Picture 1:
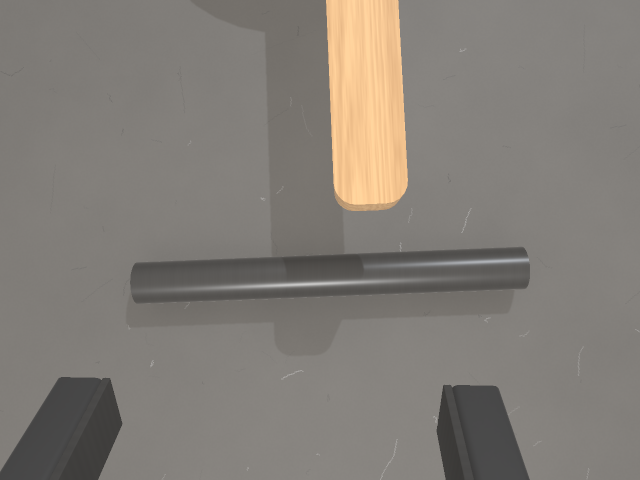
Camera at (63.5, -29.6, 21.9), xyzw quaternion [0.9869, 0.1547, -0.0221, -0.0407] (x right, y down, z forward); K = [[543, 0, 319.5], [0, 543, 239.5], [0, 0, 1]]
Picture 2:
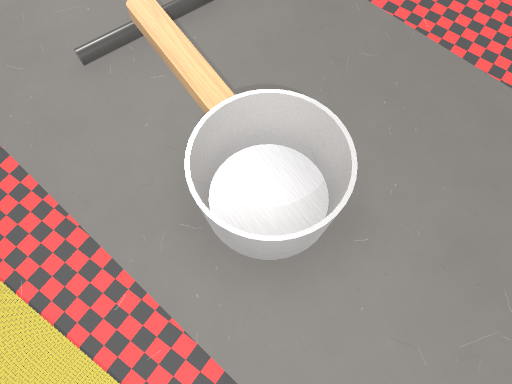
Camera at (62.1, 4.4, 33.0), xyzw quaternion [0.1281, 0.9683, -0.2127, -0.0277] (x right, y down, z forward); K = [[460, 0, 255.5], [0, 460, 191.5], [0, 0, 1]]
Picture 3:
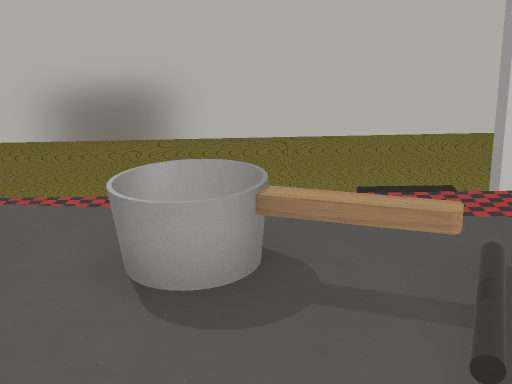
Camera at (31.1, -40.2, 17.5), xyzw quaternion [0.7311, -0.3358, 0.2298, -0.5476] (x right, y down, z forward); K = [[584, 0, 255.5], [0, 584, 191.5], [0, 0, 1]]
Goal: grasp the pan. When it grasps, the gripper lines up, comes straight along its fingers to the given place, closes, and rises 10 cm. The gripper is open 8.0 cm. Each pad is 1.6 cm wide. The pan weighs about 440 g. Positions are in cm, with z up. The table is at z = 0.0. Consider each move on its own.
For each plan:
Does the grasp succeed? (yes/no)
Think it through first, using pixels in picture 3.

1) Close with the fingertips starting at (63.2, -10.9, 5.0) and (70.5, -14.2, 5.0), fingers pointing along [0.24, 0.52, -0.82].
Open fingertips: (257, 180) and (346, 166)
Their height above the table: 5.0 cm
Way in: a finger hits the pan at (264, 170).
Answer: no

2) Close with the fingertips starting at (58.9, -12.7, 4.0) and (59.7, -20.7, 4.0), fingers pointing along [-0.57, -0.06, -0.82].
Open fingertips: (236, 212) and (336, 233)
Their height above the table: 4.0 cm
Way in: a finger hits the pan at (354, 195).
Answer: no
